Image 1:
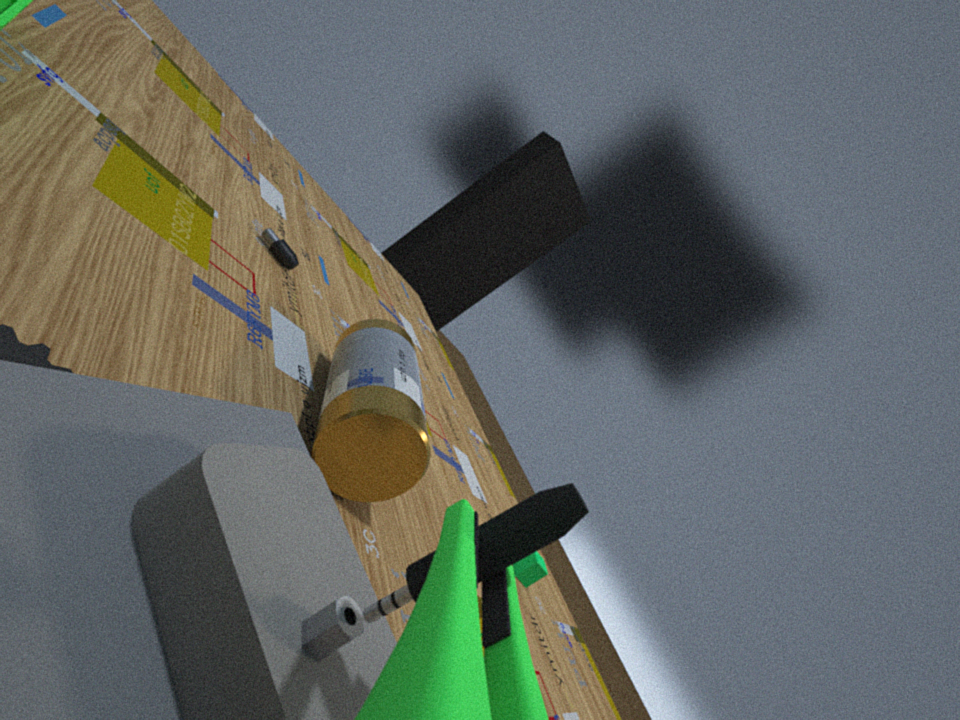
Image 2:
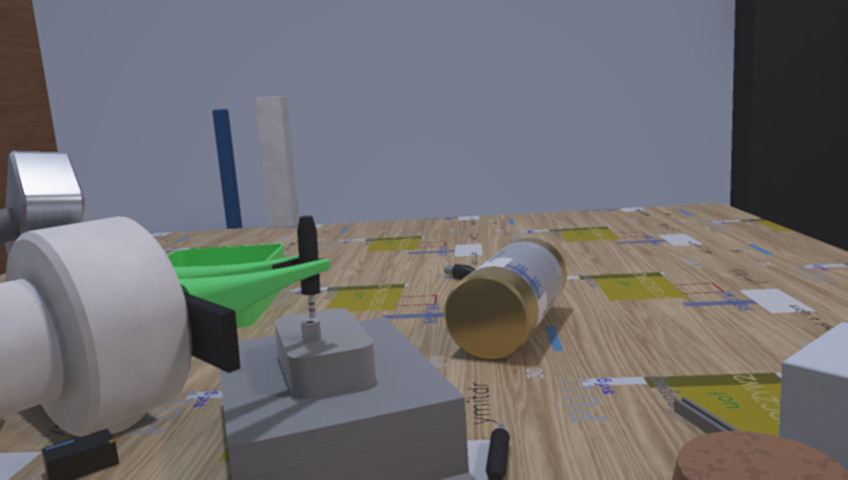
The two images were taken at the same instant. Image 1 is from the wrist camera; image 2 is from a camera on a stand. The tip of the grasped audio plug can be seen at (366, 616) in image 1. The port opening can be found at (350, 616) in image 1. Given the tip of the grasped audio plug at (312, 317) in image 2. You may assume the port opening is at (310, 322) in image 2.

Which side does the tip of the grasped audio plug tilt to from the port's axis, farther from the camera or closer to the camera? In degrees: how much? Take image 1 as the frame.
1° closer
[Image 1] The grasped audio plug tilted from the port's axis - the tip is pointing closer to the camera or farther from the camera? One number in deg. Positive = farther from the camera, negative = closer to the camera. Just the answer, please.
-1
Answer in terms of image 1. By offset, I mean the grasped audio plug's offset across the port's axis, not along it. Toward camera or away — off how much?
1.2 mm away from the camera.
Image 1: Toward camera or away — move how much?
1.2 mm toward the camera.
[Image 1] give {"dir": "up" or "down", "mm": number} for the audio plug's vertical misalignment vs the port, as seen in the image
{"dir": "down", "mm": 1.9}
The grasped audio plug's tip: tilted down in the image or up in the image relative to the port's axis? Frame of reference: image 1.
Up
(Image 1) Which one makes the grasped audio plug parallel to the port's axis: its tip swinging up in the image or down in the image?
Down
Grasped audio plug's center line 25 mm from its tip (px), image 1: (461, 563)
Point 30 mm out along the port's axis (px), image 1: (459, 545)
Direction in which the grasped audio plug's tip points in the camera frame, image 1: [-0.85, 0.52, 0.11]
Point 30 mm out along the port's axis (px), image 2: (304, 267)
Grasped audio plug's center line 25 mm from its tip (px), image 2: (309, 272)
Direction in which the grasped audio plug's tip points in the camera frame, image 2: [0.02, 0.97, 0.24]
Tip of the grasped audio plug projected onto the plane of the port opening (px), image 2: (313, 322)
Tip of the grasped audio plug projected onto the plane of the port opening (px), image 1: (356, 622)
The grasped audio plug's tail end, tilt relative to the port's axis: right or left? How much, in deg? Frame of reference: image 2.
2° right
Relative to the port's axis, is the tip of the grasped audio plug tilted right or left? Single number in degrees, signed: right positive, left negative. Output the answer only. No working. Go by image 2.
-2
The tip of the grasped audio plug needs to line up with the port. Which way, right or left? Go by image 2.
Left
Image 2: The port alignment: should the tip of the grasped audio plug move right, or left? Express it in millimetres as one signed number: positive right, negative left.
-1.5
